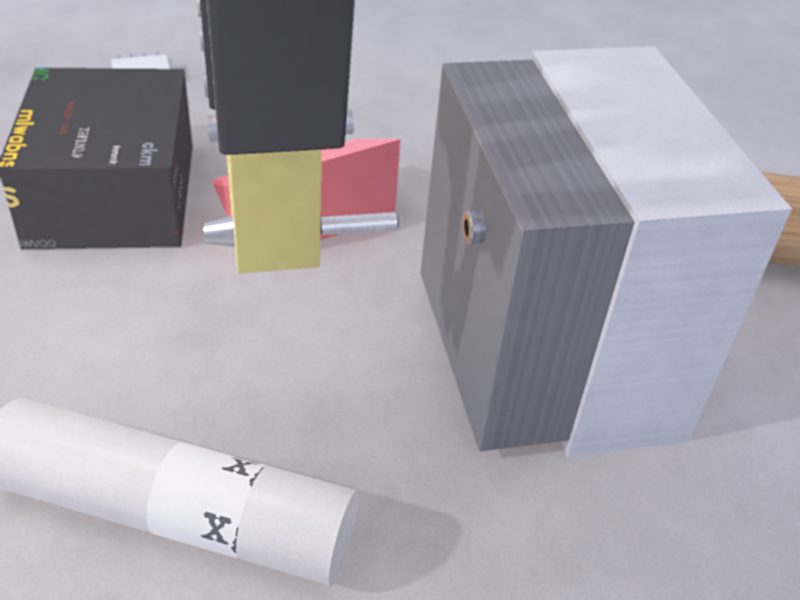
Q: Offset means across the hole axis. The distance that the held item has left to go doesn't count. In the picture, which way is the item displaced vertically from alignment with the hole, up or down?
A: Up
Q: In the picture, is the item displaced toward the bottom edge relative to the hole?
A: No
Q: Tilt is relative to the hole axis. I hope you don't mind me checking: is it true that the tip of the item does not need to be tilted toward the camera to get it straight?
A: Yes
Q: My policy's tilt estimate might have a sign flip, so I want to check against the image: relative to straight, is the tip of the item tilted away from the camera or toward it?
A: The tip is tilted toward the camera.
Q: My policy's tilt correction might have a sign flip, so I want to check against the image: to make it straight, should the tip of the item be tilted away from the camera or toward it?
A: The tip should be tilted away from the camera.
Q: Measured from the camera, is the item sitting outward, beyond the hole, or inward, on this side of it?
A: Outward
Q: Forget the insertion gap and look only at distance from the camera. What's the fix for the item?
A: Move it toward the camera.
